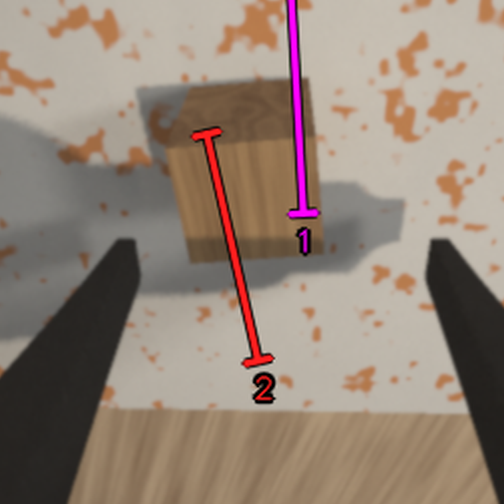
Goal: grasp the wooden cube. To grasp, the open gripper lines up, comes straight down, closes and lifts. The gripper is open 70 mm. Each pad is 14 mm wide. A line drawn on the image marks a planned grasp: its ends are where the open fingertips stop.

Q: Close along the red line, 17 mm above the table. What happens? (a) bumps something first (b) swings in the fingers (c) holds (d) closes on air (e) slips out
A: a
